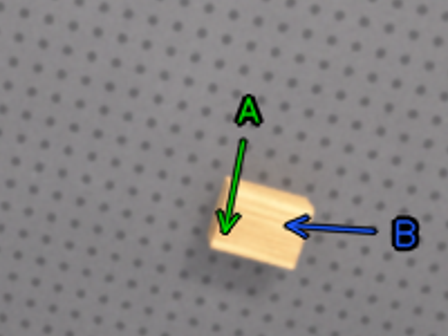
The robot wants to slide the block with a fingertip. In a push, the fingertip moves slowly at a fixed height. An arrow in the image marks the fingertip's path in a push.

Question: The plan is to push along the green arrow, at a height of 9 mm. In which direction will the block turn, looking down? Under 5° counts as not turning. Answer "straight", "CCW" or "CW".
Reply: CCW

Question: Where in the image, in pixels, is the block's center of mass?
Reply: (259, 222)

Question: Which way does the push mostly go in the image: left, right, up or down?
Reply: down
